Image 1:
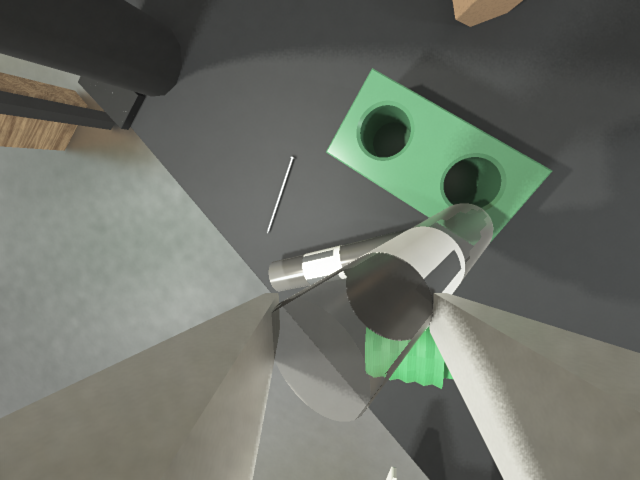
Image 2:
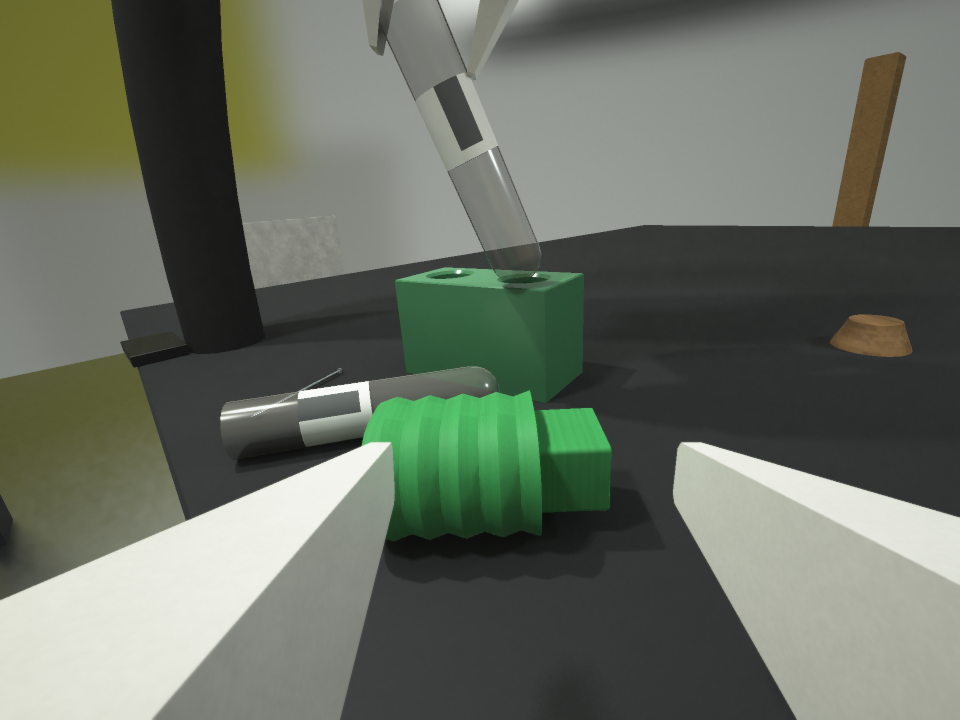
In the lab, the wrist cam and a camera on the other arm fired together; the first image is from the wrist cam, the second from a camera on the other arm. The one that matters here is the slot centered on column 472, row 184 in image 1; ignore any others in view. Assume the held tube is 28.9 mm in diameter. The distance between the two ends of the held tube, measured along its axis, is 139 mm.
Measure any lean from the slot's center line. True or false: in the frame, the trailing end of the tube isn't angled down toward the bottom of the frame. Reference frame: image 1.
False

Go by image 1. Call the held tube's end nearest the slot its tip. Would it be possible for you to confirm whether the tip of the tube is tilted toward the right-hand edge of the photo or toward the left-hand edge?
It is tilted toward the right-hand edge.

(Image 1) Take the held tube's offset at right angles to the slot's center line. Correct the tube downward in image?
No
